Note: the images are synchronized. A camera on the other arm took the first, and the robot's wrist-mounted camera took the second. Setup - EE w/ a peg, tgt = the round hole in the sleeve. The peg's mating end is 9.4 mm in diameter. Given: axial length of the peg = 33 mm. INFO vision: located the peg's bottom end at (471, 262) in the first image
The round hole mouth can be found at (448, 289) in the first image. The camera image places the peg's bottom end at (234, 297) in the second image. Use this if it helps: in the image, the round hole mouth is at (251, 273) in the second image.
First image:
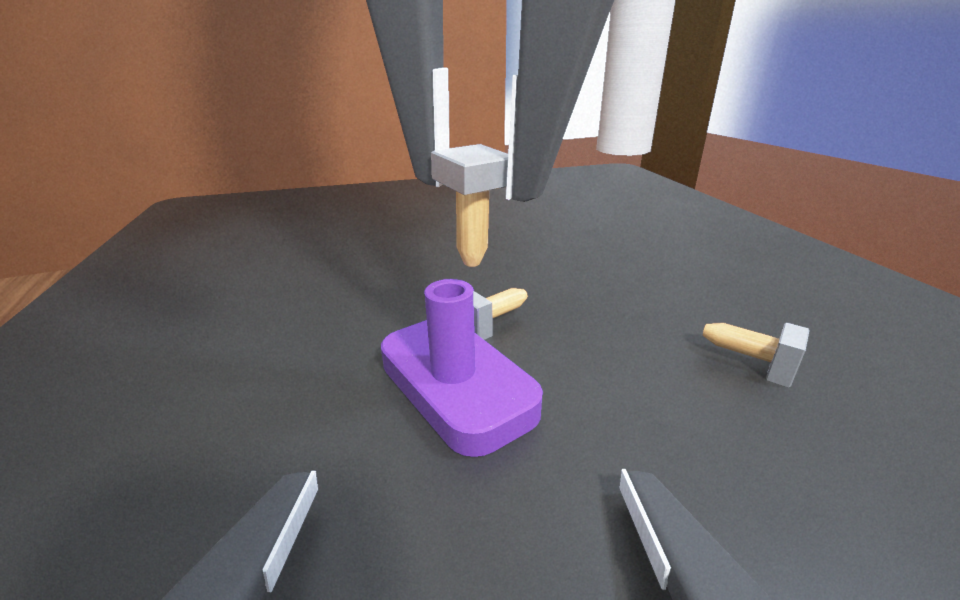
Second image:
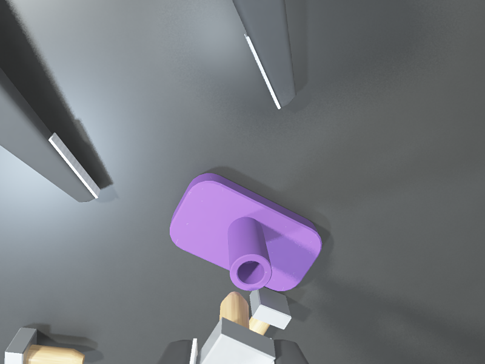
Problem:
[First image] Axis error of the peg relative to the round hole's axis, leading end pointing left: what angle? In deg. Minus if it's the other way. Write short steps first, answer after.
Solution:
Leading end at (471, 262)
30 mm back along its center line: (473, 165)
If it were straight, that would be at (469, 164)
The difference has a component of 3.7 px right
At about 3.63 px/mm, that's 3.7 / 3.63 = 1.0 mm
Its tail end leans asin(1.0 / 30) = 2° that way, so its leading end points left
Final answer: 2
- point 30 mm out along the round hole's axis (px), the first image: (443, 196)
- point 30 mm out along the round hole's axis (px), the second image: (259, 329)
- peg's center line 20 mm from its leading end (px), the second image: (234, 336)
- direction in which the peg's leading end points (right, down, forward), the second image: [-0.01, -0.33, 0.95]
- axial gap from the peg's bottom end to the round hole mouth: 8.9 mm
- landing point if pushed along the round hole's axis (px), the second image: (233, 282)
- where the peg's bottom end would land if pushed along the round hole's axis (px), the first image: (472, 288)
